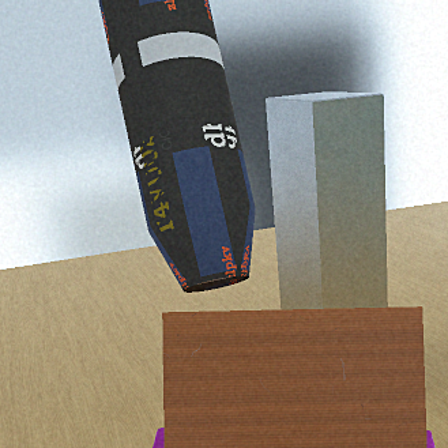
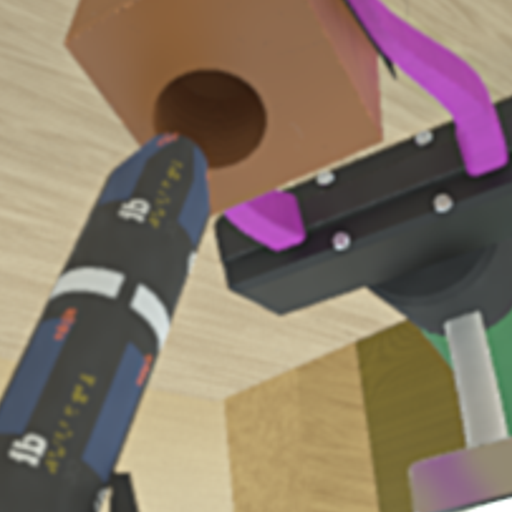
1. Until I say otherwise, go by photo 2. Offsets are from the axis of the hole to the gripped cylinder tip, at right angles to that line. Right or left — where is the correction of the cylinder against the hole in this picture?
Right

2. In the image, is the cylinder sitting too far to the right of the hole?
No

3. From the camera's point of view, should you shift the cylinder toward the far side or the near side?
The near side

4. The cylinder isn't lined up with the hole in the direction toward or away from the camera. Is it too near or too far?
Too far

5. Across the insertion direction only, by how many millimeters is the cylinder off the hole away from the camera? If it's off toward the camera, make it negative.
+5.8 mm

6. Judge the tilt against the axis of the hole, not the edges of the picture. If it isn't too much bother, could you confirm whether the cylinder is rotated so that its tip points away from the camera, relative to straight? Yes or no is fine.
No

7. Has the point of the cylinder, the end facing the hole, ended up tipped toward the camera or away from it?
Toward the camera

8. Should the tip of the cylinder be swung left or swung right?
It should be swung left.
